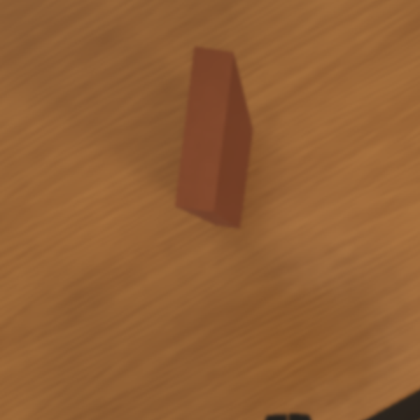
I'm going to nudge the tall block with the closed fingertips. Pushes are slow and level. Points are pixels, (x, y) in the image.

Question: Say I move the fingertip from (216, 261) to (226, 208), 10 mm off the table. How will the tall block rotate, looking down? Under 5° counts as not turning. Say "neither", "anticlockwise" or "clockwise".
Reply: neither
